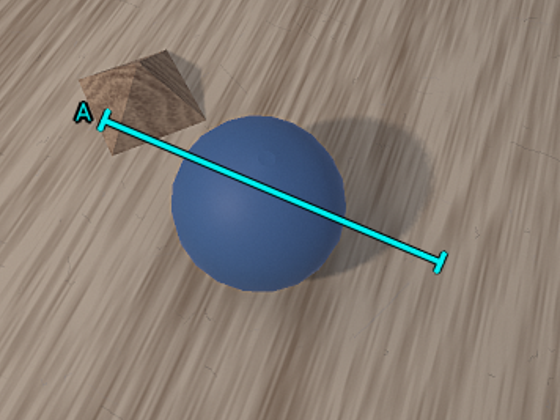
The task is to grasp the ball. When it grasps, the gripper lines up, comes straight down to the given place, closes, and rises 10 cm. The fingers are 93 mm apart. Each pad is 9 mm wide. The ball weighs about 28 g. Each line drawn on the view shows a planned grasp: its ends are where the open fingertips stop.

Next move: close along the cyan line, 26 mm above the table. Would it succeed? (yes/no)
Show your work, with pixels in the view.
Open fingertips: (104, 120) and (440, 262)
Way in: clear.
The fingers overlap it by 19 mm from their tips.
Width at the pads: 43 mm
Once gripped, the pads press on it about 10° from head-on.
Weight: about 28 g
Center of mass: (257, 202), 3 mm horizontally from the middle of where it's gripped
The pads can hold that.
Answer: yes
